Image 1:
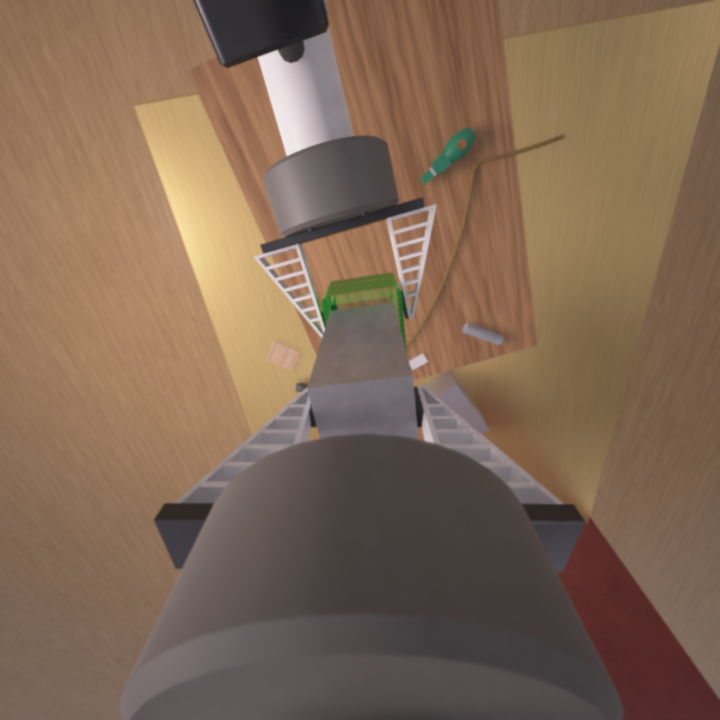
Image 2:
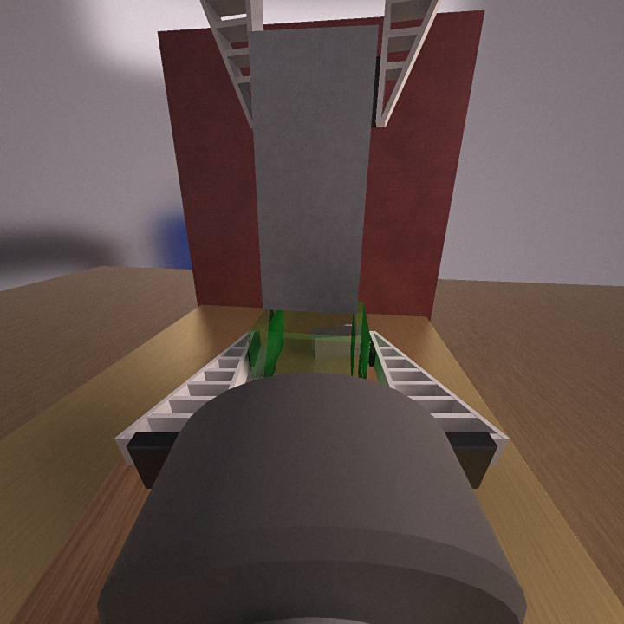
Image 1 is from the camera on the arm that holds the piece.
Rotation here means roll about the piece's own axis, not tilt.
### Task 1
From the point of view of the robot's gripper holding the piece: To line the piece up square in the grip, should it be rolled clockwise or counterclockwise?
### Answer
Clockwise

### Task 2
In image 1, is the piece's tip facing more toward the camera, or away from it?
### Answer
Away

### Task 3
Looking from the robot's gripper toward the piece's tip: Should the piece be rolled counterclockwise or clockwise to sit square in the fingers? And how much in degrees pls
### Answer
Clockwise, 8 degrees

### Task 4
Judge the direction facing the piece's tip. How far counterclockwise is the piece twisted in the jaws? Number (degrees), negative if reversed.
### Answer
-8

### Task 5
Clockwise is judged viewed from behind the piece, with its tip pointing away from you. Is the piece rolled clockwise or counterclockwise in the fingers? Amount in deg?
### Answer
Counterclockwise, 8 degrees
